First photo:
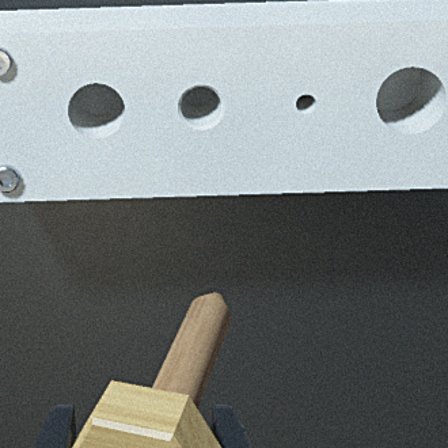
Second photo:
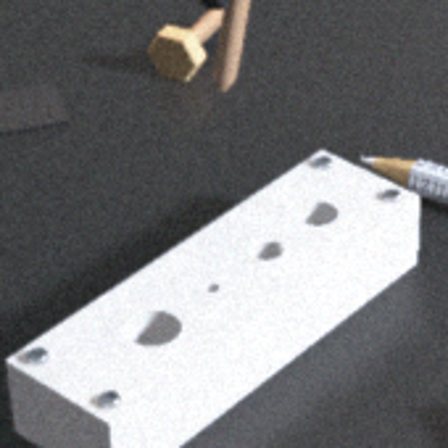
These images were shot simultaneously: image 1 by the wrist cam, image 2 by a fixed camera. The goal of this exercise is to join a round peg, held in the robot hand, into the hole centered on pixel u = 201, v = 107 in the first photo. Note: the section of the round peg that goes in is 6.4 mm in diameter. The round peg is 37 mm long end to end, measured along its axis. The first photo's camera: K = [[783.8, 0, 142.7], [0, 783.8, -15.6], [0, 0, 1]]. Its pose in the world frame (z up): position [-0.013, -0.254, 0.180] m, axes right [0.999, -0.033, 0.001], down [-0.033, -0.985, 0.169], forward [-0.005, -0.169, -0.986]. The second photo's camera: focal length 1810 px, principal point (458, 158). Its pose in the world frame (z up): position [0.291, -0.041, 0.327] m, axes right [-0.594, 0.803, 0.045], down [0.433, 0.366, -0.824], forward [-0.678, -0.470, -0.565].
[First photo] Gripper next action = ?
Tilt the round peg's tail end 20° to the right, pivoting on its leading end. Move the round peg 3.8 mm to the right and 15.5 mm nearer to the camera. Then push it straight in.
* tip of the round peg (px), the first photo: (216, 300)
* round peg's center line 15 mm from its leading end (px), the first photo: (189, 363)
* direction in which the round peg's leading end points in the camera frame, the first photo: [0.33, -0.21, 0.92]
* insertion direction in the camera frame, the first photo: [0.00, -0.17, 0.99]
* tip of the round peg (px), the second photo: (221, 89)
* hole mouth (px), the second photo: (266, 249)
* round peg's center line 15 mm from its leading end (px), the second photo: (231, 35)
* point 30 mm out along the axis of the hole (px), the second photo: (264, 159)
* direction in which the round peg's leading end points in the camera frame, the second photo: [-0.21, 0.94, 0.29]
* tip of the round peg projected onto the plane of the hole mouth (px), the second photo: (226, 225)
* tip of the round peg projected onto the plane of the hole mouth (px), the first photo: (196, 179)
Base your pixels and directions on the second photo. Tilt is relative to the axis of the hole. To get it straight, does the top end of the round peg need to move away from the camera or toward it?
Toward
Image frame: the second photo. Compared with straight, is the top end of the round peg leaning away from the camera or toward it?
Away
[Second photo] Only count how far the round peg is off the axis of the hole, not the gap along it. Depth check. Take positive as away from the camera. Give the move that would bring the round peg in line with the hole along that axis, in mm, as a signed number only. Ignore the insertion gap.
-11.8
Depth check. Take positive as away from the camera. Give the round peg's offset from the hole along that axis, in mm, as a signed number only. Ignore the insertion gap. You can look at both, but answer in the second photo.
+11.8
